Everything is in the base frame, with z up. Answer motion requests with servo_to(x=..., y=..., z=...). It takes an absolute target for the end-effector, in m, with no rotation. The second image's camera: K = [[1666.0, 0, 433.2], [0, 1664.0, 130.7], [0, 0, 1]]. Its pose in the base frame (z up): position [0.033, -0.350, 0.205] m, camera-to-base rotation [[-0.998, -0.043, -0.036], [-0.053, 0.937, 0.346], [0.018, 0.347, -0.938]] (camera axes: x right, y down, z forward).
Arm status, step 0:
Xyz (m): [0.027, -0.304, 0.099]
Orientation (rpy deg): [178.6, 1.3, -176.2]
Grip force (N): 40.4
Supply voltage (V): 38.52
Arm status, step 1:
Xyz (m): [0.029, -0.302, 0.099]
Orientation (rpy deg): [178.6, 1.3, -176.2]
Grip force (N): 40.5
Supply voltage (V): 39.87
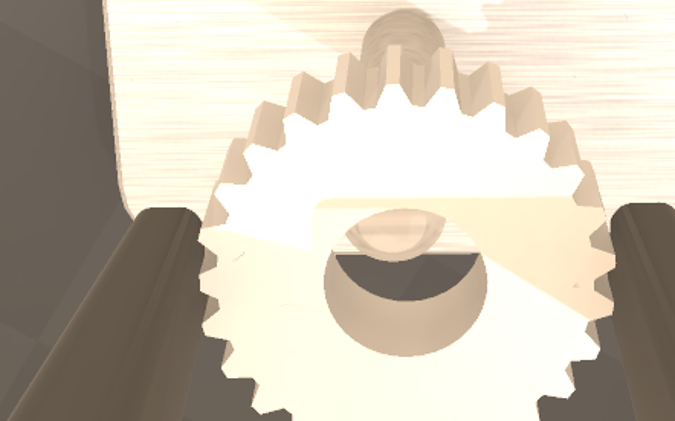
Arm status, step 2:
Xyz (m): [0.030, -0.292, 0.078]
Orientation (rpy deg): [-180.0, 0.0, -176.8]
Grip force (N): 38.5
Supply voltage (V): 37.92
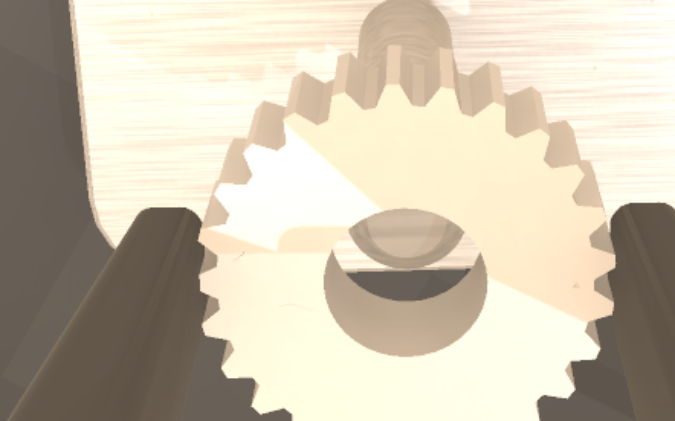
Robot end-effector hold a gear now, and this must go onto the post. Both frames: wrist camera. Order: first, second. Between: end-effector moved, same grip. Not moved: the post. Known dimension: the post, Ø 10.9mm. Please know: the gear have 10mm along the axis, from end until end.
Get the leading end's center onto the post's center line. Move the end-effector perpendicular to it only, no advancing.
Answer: servo_to(x=0.030, y=-0.293, z=0.078)
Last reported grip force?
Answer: 38.5 N
